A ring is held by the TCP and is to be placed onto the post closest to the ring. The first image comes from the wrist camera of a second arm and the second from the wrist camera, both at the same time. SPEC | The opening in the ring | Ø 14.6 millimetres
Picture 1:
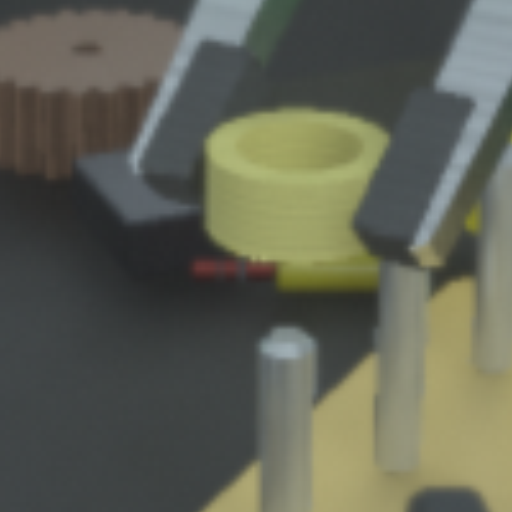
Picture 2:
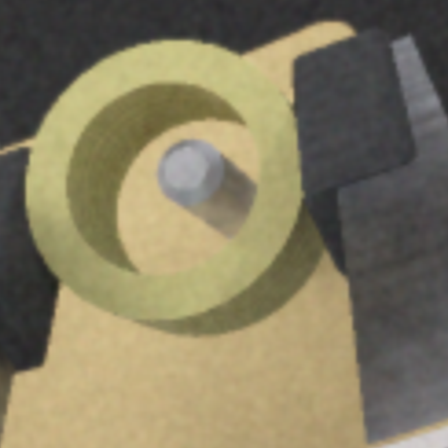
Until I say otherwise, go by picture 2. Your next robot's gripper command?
Shift the ring 5.1 mm to the left and 6.3 mm toward the top of the picture. Then slide it straight on.
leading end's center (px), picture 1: x=297, y=224
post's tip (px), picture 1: x=287, y=335
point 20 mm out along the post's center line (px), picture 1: x=289, y=177
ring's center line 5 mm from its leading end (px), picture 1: x=298, y=185
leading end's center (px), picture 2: x=203, y=206
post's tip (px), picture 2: x=185, y=168
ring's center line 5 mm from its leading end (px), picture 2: x=182, y=192
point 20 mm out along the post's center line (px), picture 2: x=99, y=101
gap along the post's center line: 10.4 mm
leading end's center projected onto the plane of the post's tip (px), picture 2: x=241, y=232
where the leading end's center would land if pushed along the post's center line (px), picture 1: x=296, y=303
